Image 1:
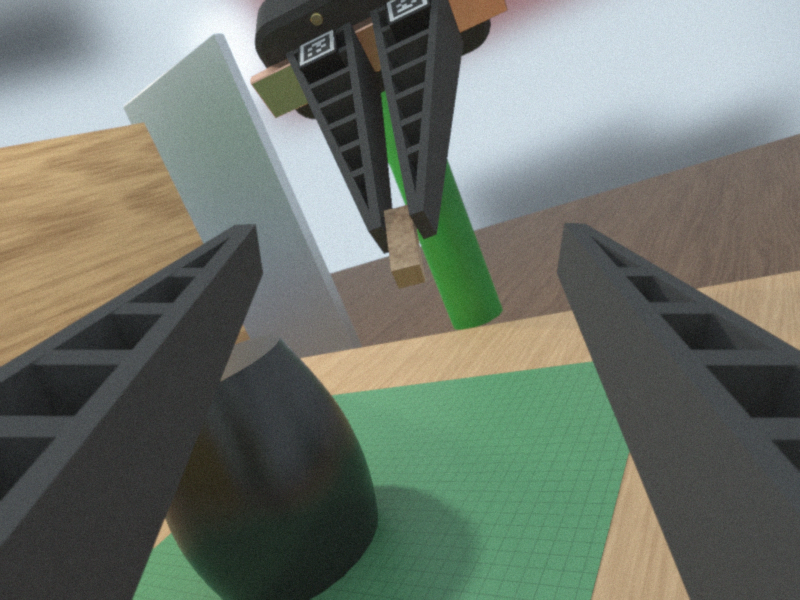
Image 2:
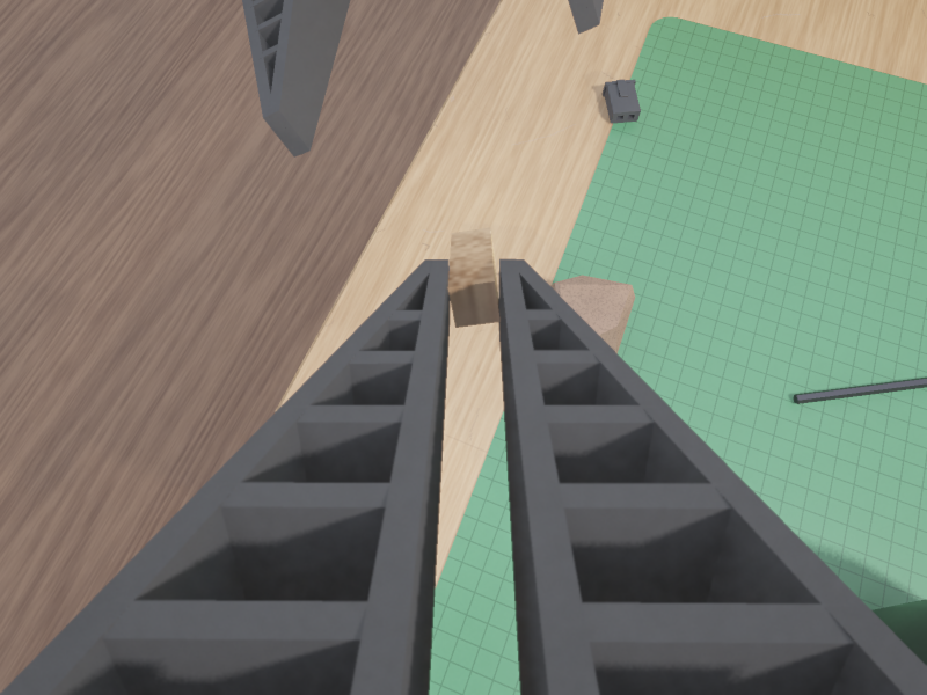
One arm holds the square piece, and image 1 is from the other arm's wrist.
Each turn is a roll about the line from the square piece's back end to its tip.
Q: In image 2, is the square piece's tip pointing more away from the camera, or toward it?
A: Away
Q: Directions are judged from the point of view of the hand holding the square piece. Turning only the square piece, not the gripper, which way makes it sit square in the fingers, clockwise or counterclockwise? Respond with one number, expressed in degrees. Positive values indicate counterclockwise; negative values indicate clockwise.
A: -8
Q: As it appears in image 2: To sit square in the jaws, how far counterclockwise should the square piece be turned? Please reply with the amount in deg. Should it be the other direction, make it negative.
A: -8
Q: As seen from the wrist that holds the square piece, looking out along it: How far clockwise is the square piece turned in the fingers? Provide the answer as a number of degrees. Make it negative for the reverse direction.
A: -8
